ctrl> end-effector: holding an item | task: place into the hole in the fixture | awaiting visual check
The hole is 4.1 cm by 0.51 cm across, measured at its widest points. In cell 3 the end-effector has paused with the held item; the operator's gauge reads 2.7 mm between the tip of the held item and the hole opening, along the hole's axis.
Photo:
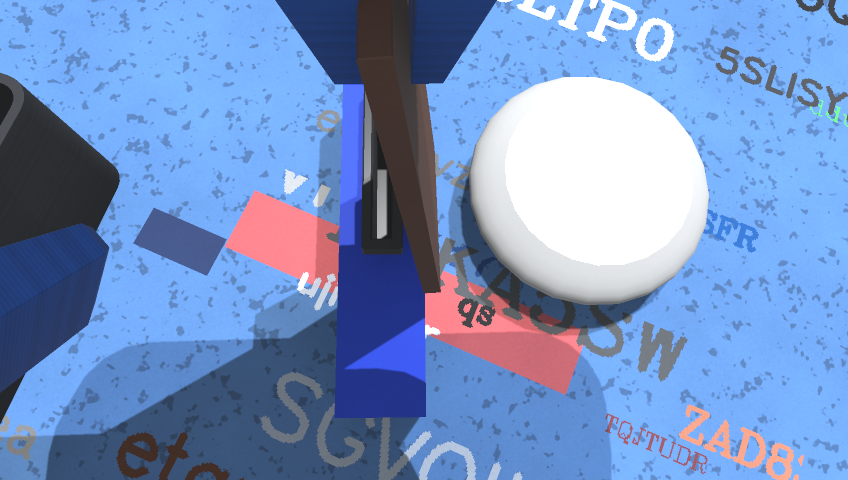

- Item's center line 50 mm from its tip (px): (408, 106)
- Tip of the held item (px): (429, 218)
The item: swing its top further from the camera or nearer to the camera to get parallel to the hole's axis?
Nearer
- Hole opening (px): (382, 163)
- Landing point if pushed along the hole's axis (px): (428, 221)
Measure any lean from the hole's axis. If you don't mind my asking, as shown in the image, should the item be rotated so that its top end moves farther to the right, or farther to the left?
Its top end should move 8° farther to the right.
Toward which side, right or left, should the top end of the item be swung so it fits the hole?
right
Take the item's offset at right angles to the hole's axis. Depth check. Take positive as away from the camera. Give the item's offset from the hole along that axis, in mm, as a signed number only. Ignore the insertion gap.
-15.4
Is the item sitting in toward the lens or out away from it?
in
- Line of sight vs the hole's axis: 22 deg
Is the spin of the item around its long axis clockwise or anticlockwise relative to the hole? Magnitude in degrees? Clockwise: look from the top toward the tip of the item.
Anticlockwise, 1 deg
